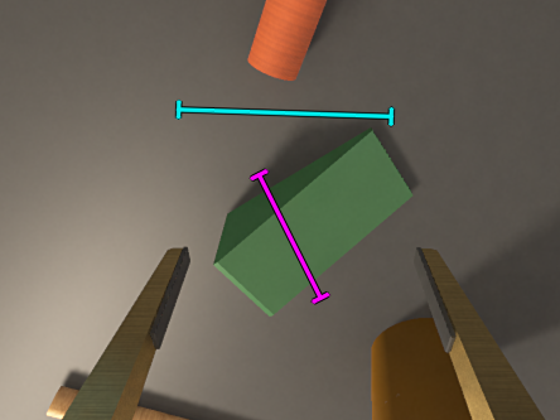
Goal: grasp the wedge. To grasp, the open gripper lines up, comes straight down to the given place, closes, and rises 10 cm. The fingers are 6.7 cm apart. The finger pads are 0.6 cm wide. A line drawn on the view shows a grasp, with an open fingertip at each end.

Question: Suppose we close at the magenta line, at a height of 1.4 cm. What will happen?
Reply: It's held firmly, and lifts cleanly.
